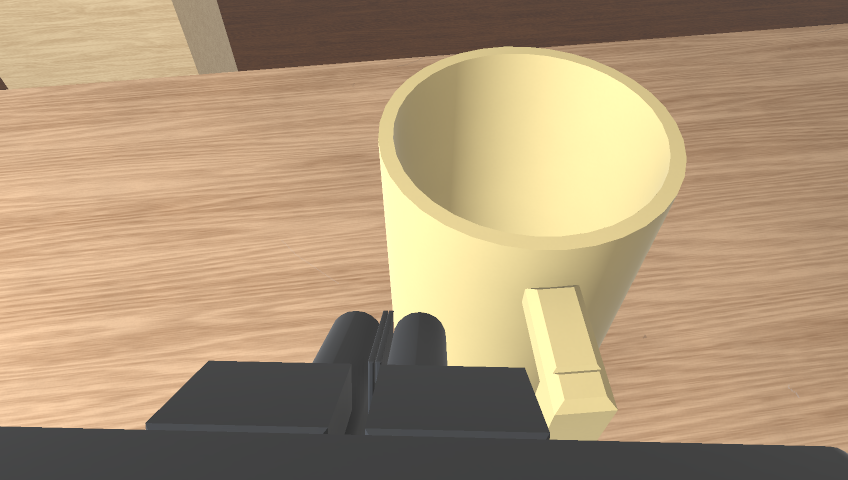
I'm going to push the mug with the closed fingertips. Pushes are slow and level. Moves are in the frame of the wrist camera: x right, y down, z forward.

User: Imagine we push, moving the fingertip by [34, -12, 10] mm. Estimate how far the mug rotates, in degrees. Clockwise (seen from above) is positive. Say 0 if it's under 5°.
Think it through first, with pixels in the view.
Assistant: The push goes from [388, 358] to [525, 300].
In the view, it goes mostly right.
The center of mass is at [507, 286]. Projected to the push's height, it's at [517, 236].
The push's line passes below the center of mass.
Pushing right, below the center of mass, turns it counterclockwise.
Answer: -25
